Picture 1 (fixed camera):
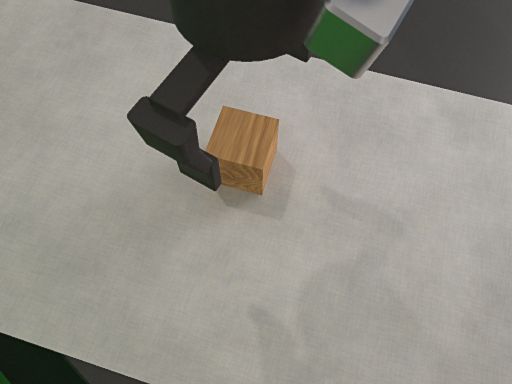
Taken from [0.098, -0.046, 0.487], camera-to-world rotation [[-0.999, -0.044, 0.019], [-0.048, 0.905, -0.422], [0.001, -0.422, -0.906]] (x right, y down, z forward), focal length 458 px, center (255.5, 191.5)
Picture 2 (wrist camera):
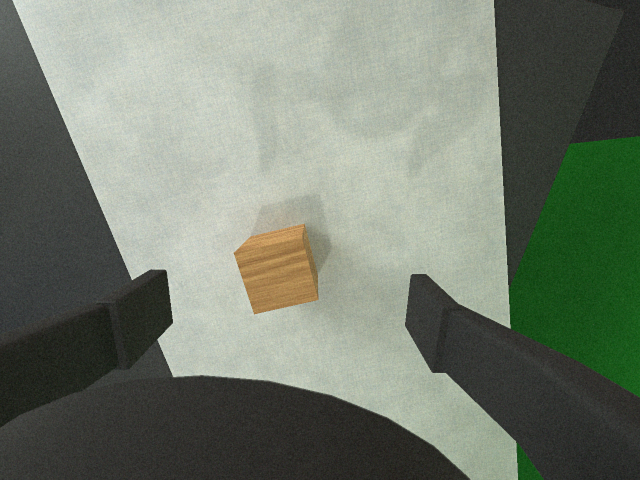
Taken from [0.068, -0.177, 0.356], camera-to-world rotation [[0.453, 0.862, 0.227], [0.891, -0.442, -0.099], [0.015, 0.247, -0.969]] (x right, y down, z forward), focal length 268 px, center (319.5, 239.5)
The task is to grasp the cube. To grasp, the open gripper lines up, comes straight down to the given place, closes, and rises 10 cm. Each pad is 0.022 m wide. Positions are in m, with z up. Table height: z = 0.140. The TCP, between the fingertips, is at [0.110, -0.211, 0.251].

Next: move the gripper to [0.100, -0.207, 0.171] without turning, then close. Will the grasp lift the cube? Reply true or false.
true

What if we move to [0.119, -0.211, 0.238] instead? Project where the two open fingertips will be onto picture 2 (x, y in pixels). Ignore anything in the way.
[195, 299] and [405, 302]

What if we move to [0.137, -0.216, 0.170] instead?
[242, 280] and [378, 282]

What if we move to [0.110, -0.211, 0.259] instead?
[159, 307] and [414, 310]

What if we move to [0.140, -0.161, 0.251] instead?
[307, 306] and [538, 309]
